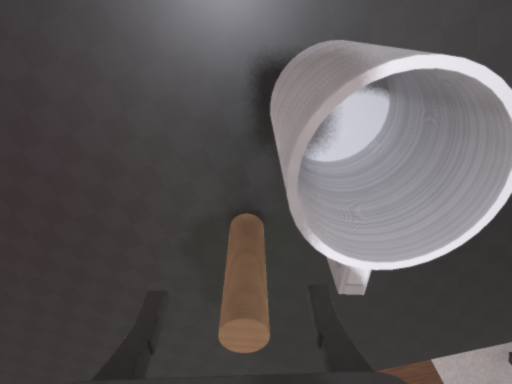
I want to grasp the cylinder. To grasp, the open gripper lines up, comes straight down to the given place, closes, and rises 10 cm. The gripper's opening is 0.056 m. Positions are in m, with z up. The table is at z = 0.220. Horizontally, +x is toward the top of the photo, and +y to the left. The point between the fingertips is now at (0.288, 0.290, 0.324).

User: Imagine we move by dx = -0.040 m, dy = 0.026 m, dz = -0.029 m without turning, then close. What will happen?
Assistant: A finger hits the cylinder on the way in.

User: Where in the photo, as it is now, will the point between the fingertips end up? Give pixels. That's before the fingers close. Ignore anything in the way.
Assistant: (194, 308)

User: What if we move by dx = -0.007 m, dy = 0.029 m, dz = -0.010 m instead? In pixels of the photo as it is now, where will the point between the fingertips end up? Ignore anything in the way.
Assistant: (173, 288)
